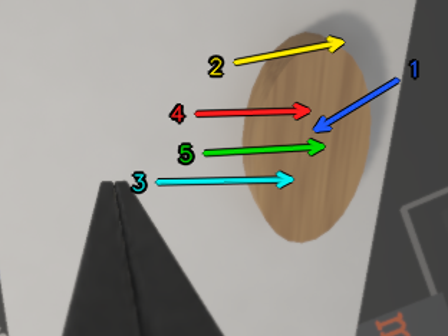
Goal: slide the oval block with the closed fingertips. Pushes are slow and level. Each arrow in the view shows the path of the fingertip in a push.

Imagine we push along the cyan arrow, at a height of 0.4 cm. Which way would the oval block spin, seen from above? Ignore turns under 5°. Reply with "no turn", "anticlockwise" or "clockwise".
anticlockwise
